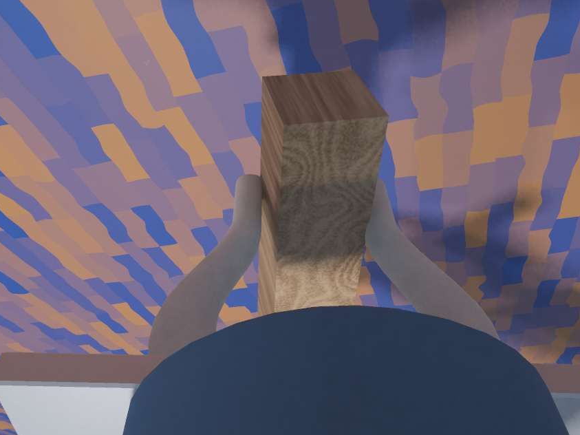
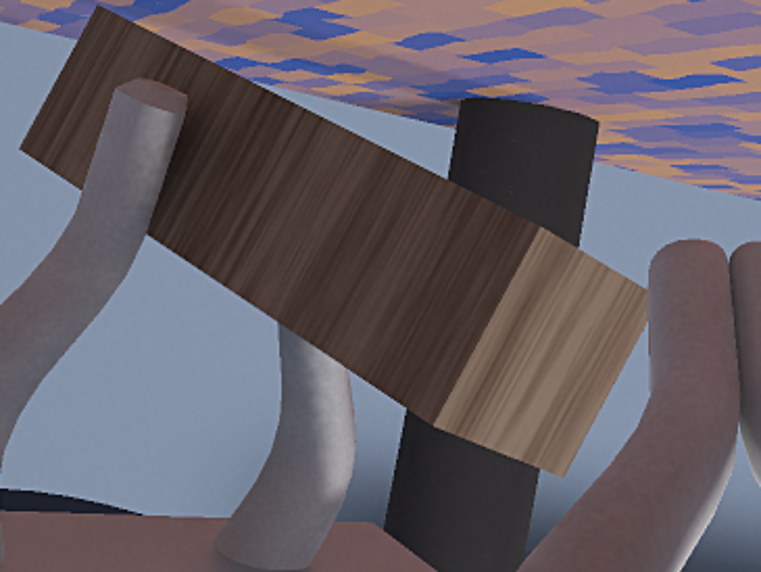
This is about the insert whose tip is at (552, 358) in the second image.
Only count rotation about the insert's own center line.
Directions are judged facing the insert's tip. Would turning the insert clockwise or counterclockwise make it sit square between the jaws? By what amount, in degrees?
counterclockwise, 12°
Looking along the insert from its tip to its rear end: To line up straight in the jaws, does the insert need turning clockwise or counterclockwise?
counterclockwise
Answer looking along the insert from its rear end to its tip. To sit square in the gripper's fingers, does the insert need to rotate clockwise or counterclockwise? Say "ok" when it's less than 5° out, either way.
clockwise
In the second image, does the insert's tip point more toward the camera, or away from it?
toward
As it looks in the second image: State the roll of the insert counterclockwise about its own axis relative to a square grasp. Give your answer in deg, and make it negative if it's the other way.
-12
